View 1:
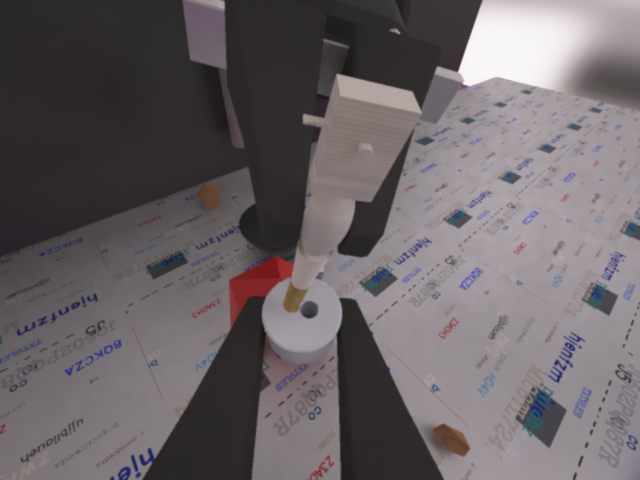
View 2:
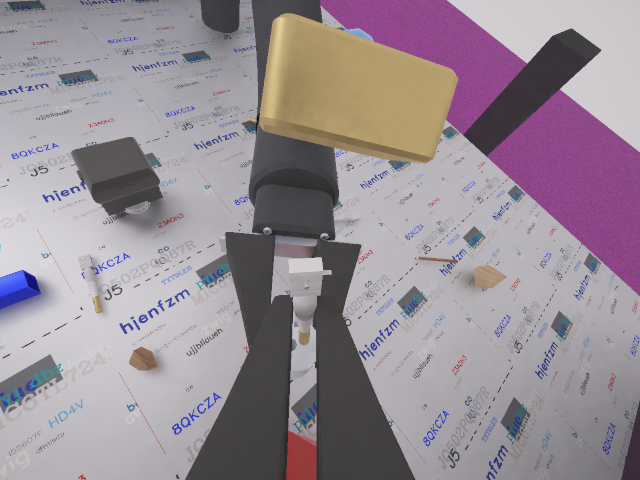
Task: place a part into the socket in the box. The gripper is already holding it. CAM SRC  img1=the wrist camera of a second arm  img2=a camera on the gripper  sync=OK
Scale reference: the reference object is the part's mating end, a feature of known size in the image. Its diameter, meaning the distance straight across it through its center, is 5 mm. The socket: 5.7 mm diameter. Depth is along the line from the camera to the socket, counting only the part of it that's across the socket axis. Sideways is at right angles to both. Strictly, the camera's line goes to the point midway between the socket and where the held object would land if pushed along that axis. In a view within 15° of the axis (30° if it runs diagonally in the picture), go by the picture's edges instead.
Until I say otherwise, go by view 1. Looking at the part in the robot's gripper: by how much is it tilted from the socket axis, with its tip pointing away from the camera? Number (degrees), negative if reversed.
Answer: 0
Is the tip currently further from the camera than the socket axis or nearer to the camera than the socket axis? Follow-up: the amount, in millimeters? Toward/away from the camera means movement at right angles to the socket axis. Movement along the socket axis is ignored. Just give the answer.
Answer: 0.5 mm nearer
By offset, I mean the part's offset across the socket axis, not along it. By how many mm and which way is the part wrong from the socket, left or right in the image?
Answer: 5.4 mm left
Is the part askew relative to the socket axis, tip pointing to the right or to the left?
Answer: Left
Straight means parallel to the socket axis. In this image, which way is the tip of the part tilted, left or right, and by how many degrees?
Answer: Left, 10 degrees
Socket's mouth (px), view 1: (309, 309)
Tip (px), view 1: (291, 304)
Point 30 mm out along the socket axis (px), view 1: (313, 259)
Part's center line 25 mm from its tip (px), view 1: (308, 262)
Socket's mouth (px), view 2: (290, 344)
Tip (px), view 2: (304, 340)
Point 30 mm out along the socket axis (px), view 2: (301, 319)
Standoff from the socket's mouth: 4.9 mm
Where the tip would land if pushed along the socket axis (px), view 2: (302, 343)
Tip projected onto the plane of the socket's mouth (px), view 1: (291, 310)
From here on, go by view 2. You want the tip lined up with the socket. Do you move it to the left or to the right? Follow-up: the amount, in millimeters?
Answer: 4.5 mm left
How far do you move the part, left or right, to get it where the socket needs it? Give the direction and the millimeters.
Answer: 4.5 mm left
